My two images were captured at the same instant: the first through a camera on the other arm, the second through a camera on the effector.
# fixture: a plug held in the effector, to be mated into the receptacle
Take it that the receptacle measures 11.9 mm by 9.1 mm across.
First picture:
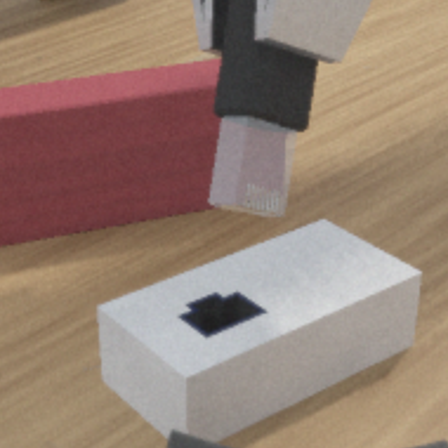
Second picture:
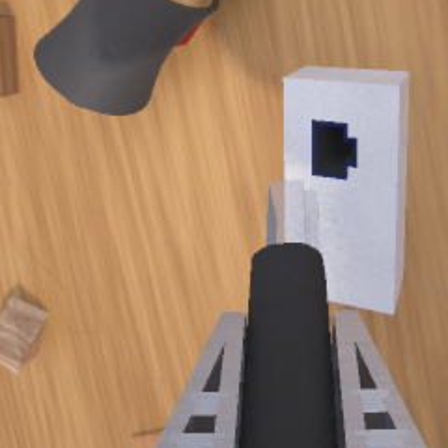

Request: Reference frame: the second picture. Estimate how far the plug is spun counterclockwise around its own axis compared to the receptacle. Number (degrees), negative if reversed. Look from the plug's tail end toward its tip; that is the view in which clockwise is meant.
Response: 2
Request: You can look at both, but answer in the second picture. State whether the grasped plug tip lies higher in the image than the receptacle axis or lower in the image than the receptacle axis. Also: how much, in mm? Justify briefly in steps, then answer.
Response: Tip at (289, 198), receptacle at (329, 149)
Gap along the axis ≈ 20.7 mm
Pushed straight in, it lands at (320, 162)
Its miss has a component of 13.5 px toward the bottom of the picture
Scale that way ≈ 4.04 px/mm
Offset = 13.5 / 4.04 = 3.3 mm
So: lower, 3.3 mm
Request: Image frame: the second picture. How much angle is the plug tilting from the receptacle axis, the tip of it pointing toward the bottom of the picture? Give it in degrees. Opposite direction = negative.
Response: -26
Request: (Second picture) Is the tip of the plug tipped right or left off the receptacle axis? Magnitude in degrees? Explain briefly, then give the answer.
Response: Tip at (289, 198)
30 mm back along its center line: (289, 363)
If it were straight, that would be at (214, 288)
The difference has a component of 62.6 px right
At about 6.5 px/mm, that's 62.6 / 6.5 = 9.6 mm
Its tail end leans asin(9.6 / 30) = 19° that way, so its tip points left
So: left, 19°
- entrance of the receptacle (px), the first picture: (222, 314)
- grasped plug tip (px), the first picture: (246, 210)
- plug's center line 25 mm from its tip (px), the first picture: (269, 64)
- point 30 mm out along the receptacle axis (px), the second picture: (282, 205)
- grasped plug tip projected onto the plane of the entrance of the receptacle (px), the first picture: (244, 313)
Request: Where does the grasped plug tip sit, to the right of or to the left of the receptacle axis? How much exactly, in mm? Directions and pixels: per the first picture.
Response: right, 4.0 mm
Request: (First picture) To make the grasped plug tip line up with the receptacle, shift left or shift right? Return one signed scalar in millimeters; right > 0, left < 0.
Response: -4.0
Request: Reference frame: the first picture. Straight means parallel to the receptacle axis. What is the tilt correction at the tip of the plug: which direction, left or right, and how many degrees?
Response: Right, 8°
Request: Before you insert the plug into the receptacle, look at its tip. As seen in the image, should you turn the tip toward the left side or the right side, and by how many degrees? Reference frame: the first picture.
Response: The right side, 8 degrees
